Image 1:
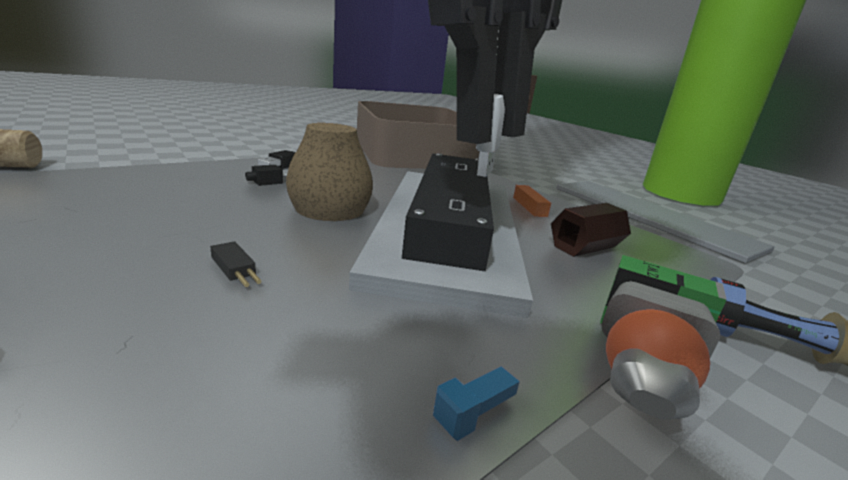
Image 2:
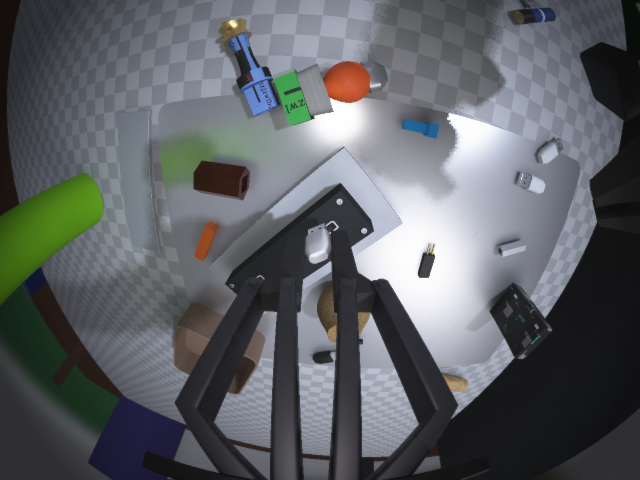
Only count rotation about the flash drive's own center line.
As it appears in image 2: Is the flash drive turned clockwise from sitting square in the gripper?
no

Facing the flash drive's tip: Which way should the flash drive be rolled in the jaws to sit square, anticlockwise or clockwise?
anticlockwise
